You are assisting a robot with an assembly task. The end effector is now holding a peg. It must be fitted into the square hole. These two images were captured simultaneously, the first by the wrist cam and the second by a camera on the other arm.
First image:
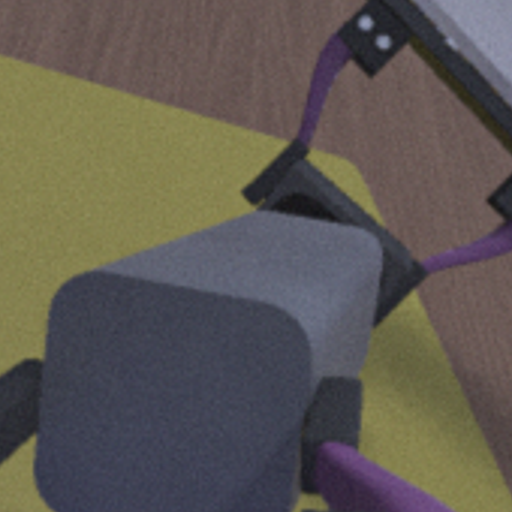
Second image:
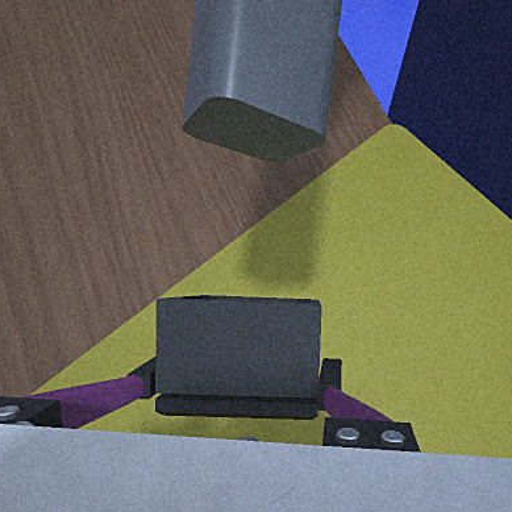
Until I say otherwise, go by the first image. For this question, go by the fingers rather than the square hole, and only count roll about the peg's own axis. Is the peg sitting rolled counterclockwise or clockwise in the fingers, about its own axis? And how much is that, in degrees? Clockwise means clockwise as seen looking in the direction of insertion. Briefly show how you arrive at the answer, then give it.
Across its tip, its midline runs from [225, 280] to [375, 308]
Square in the fingers, that would run from [225, 289] to [376, 300]
So it's rolled about 7° clockwise
=> Clockwise, 7 deg
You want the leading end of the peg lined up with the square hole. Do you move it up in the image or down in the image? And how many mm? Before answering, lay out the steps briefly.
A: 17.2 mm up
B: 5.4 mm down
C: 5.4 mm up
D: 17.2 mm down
Tip at [299, 294], square hole at [302, 275]
Gap along the axis ≈ 52.1 mm
Pushed straight in, it lands at [318, 258]
Its miss has a component of 17.5 px up in the image
Scale that way ≈ 3.25 px/mm
Offset = 17.5 / 3.25 = 5.4 mm
=> B
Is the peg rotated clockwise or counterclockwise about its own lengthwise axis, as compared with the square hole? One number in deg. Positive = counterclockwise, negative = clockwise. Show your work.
Across its tip, its midline runs from [225, 280] to [375, 308]
Matched to the square hole, that would run from [242, 243] to [356, 345]
So it's rolled about 32° counterclockwise
=> 32
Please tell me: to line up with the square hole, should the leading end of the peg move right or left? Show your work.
Tip at [299, 294], square hole at [302, 275]
Gap along the axis ≈ 52.1 mm
Pushed straight in, it lands at [318, 258]
Its miss has a component of 16.1 px right
Scale that way ≈ 3.29 px/mm
Offset = 16.1 / 3.29 = 4.9 mm
=> Left
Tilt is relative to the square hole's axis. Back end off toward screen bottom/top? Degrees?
Toward screen top, 2°
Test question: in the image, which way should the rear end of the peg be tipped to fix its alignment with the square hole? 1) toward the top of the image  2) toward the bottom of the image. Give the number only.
2
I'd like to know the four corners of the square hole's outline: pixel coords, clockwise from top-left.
[295, 180], [397, 270], [309, 366], [209, 280]
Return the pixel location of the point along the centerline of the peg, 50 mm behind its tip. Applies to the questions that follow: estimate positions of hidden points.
[250, 340]
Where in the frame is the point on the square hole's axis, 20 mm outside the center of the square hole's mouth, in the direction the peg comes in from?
[295, 289]
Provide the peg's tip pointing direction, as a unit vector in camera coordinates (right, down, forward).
[0.12, -0.18, 0.98]
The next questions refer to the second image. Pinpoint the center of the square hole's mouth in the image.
[252, 298]
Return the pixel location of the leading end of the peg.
[252, 135]
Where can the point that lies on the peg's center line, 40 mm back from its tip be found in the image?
[267, 5]
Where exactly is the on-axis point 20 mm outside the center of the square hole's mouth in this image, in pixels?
[253, 240]
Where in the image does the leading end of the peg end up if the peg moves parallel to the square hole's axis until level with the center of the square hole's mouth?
[248, 299]
